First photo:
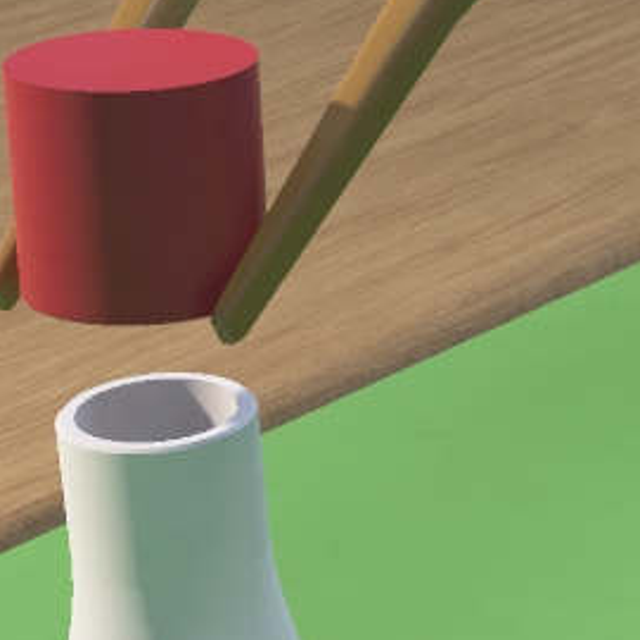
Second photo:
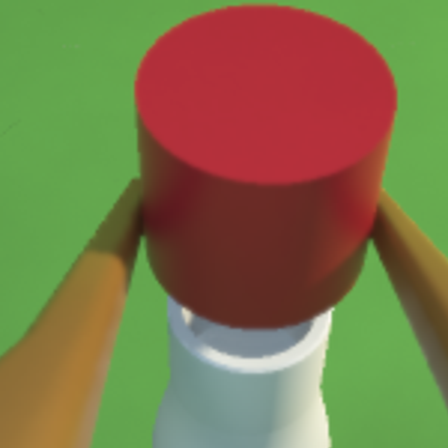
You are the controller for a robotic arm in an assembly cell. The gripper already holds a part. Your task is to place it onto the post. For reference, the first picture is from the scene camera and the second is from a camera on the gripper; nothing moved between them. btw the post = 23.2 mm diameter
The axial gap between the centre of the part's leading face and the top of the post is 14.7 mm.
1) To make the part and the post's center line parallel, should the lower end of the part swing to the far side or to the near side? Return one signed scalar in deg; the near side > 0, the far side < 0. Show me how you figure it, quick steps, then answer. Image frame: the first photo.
If it were straight, the part would be seen about 69° from end-on
It's seen about 72° from end-on
Its top leans 72 - 69 = 3° to the far side, so its lower end points to the near side
Final answer: -3

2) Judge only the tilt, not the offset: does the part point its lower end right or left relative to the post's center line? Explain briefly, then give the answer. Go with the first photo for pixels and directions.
Lower end at (146,287)
20 mm back along its center line: (135,117)
If it were straight, that would be at (128,120)
The difference has a component of 6.7 px right
At about 9.0 px/mm, that's 6.7 / 9.0 = 0.7 mm
Its top leans asin(0.7 / 20) = 2° that way, so its lower end points left
Final answer: left

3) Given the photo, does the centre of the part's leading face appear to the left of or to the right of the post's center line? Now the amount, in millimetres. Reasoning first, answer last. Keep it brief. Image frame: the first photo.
Lower end at (146,287), post at (156,409)
Gap along the axis ≈ 14.7 mm
Pushed straight on, it lands at (159,406)
Its miss has a component of 3.3 px right
Scale that way ≈ 8.73 px/mm
Offset = 3.3 / 8.73 = 0.4 mm
Final answer: right, 0.4 mm
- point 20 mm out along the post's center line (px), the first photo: (139,247)
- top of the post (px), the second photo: (249,302)
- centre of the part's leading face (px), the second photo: (256,238)
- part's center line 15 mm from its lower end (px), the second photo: (261,158)
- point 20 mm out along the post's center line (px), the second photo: (255,204)
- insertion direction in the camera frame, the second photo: [-0.03, 0.80, 0.61]
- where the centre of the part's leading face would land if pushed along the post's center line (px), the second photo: (251,308)

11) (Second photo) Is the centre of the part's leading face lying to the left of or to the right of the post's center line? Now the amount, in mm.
right, 0.3 mm
